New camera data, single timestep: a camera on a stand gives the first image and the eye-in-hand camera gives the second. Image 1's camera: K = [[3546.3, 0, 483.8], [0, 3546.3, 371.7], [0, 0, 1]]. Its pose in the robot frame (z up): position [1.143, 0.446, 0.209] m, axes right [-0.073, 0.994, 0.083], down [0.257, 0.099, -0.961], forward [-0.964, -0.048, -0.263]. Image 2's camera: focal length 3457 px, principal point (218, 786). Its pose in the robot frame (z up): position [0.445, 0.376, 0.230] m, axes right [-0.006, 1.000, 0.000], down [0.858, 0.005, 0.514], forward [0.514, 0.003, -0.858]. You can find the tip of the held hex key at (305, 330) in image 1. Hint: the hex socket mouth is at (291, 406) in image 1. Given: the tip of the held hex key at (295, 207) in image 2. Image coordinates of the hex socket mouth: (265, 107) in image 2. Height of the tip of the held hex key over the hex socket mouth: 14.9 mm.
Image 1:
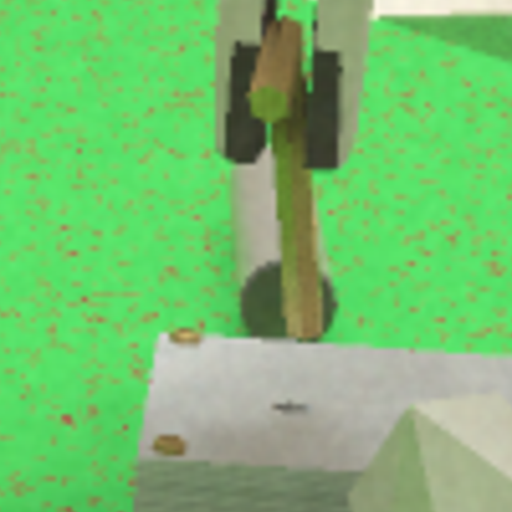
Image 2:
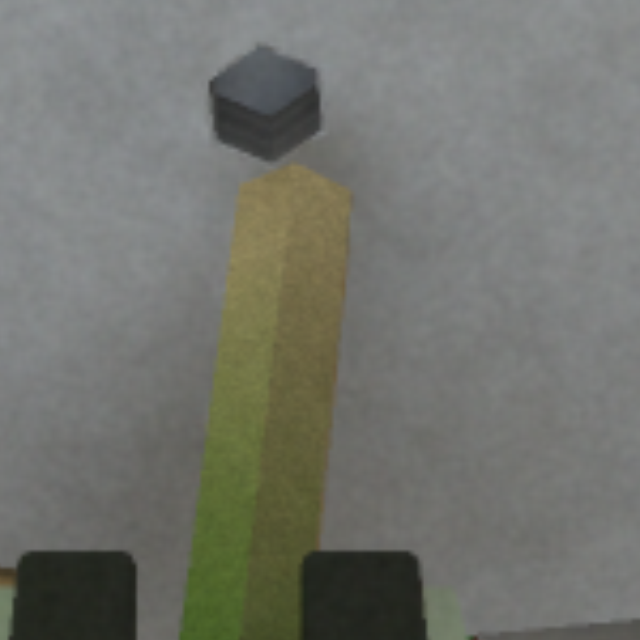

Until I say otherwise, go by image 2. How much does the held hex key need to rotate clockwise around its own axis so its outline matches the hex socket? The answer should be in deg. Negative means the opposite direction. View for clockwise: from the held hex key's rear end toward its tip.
-6

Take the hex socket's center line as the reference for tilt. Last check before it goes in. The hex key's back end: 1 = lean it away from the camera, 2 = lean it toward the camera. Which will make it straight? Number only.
2

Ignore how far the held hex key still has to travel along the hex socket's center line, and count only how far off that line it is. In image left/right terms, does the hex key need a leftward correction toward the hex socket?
Yes

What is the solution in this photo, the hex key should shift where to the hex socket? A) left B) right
A
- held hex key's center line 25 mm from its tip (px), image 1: (296, 214)
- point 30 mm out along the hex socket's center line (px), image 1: (303, 248)
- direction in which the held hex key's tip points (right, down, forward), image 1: [0.03, 0.82, 0.57]
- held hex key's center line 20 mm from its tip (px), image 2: (267, 452)
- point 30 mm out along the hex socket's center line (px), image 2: (272, 298)
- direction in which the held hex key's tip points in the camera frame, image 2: [0.09, -0.77, 0.63]
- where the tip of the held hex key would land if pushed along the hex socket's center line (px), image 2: (291, 117)
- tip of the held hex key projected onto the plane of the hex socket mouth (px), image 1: (299, 408)
